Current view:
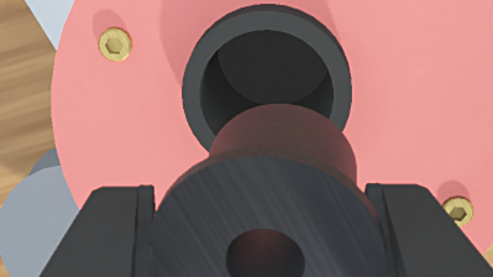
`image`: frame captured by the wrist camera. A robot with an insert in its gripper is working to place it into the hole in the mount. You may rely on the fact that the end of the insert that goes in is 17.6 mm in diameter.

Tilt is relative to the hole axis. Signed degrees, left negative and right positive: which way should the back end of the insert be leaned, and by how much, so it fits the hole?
+2.0°

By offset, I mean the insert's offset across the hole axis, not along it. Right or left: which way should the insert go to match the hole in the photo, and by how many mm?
Left, 3.3 mm

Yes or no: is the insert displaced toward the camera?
No

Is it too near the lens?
No

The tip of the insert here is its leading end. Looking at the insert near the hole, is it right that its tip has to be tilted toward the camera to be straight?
No

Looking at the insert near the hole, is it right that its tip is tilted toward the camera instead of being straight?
Yes
